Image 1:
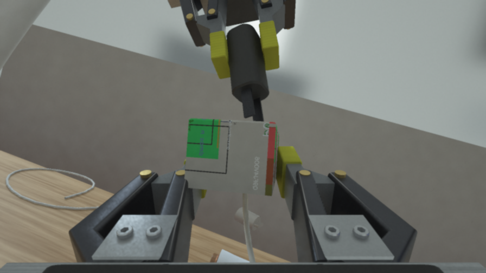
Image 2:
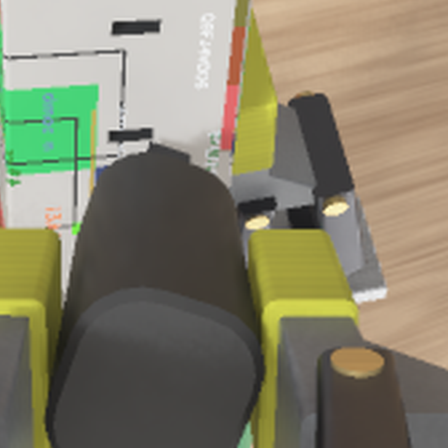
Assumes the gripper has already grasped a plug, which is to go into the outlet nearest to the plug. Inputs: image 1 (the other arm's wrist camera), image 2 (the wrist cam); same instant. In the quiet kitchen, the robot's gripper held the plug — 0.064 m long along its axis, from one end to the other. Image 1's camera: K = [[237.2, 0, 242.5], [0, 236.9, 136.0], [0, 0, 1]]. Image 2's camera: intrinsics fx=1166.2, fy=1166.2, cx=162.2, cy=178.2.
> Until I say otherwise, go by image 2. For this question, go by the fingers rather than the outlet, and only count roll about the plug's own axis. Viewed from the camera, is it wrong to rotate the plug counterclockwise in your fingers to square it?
No
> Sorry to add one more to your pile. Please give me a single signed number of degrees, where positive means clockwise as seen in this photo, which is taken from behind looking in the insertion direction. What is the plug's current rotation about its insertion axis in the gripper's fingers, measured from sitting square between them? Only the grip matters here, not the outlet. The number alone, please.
18.7
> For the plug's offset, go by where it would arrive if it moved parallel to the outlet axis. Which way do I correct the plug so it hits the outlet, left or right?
left
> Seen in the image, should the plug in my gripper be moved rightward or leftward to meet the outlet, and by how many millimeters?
Leftward, 2.8 mm
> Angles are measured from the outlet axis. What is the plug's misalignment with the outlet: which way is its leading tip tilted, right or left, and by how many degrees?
Right, 6.4 degrees
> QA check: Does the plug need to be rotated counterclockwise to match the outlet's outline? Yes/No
Yes
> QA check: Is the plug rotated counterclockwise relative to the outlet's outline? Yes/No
No
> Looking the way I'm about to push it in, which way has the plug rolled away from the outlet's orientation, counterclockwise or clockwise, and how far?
Clockwise, 17.8°.
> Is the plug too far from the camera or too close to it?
Too far from the camera, by 1.6 mm.
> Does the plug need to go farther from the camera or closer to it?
Closer to the camera, by 1.6 mm.
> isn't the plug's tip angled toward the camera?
no
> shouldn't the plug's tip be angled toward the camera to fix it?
yes
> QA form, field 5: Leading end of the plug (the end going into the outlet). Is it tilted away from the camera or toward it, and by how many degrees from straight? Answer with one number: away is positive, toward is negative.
22.2°
